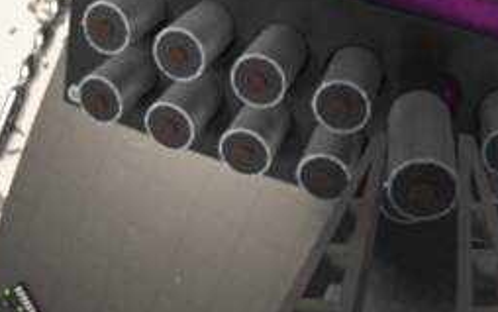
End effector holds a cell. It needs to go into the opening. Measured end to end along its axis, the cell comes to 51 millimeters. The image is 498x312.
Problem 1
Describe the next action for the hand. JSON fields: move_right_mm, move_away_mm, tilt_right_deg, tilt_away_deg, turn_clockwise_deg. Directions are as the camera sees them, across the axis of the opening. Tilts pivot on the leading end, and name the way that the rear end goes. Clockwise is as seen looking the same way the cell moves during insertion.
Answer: {"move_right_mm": 3.6, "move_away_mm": 4.4, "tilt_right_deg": -5, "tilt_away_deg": 1, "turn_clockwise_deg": 0}

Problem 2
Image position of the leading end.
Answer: (417, 89)

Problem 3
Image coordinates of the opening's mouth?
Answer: (430, 96)

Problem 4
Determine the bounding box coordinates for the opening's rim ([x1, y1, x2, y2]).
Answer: [402, 70, 458, 121]

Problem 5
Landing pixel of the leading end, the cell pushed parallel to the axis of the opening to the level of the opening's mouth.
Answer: (419, 80)

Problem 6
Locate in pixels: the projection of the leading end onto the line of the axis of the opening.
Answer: (429, 106)
